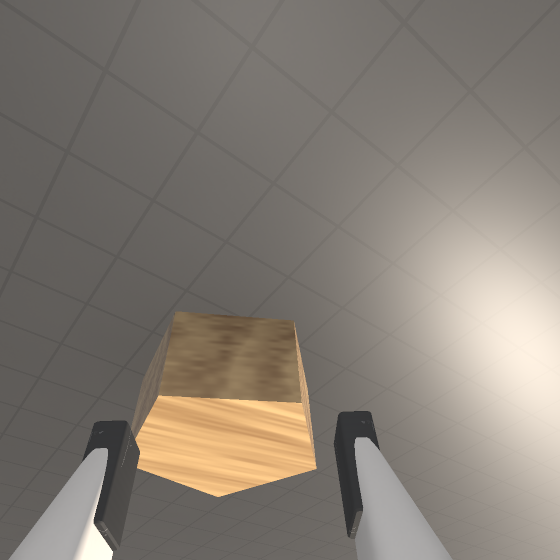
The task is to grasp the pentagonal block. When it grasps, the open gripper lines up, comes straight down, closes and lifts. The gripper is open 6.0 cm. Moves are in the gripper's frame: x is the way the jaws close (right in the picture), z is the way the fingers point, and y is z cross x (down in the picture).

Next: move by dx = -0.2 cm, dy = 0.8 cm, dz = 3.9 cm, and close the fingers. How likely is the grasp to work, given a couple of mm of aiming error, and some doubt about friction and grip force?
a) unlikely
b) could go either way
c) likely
a

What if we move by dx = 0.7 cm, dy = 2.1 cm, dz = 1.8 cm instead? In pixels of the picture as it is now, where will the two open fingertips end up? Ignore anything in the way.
(178, 421) and (344, 414)

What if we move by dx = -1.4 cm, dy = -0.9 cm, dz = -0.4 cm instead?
(73, 434) and (290, 425)
